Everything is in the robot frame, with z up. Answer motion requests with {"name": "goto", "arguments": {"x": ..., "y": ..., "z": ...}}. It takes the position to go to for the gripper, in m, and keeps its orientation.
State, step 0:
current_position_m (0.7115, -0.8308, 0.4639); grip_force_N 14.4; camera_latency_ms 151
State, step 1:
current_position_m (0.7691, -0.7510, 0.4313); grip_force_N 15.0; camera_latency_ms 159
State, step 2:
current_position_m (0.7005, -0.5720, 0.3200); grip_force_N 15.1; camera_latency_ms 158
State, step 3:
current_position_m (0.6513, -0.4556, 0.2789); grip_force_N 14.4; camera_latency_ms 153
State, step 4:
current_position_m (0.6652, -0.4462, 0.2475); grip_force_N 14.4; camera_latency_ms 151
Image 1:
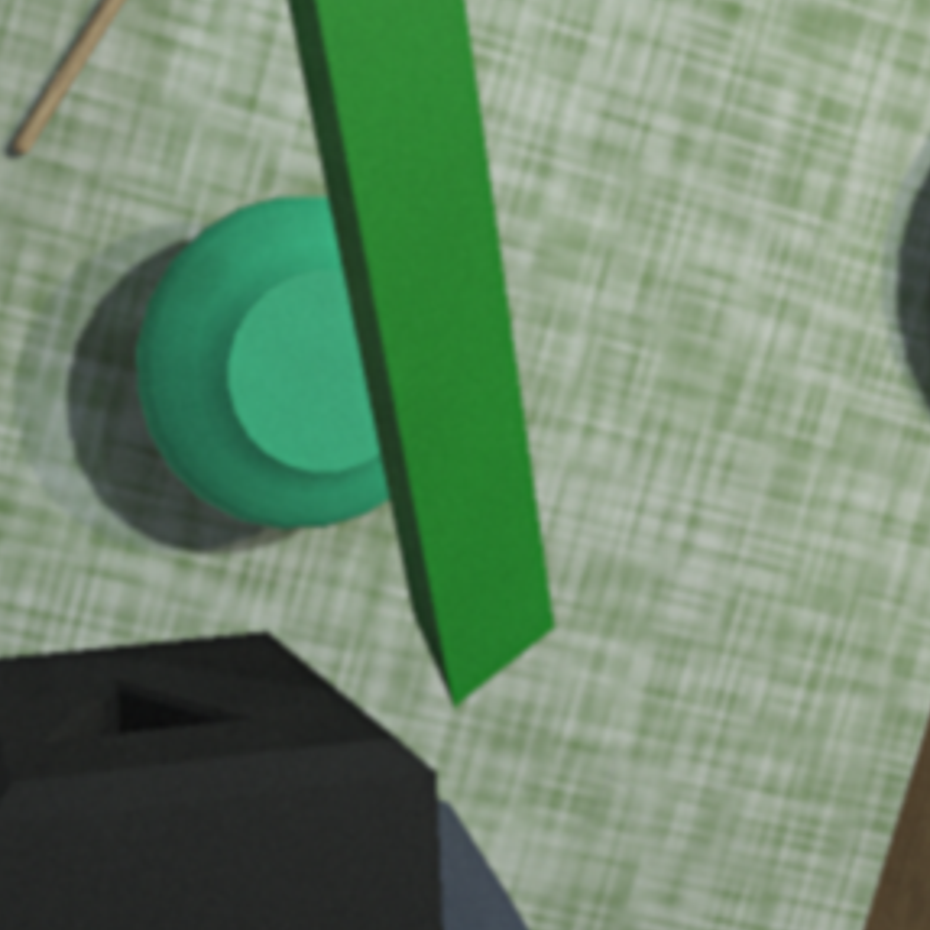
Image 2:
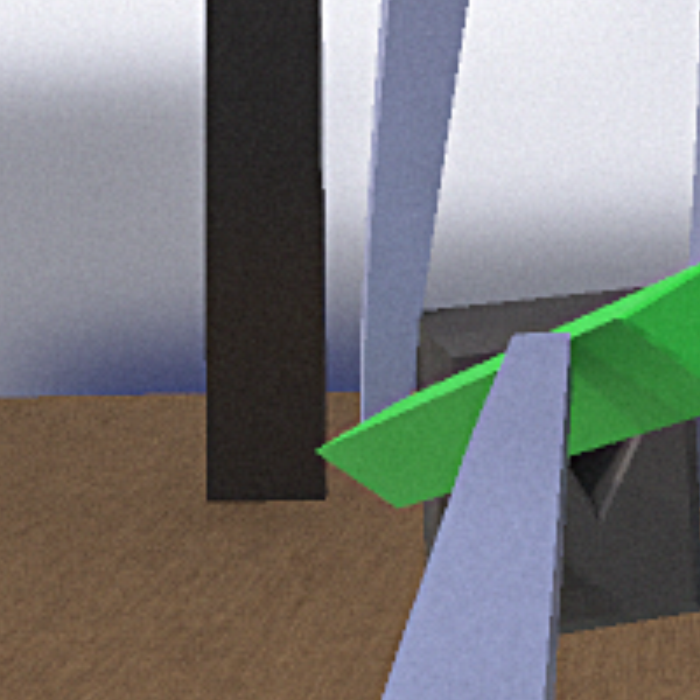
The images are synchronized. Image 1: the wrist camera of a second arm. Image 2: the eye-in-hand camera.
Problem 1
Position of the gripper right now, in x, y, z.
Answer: (0.6652, -0.4462, 0.2475)

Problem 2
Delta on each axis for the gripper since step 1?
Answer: (-0.1039, 0.3048, -0.1838)
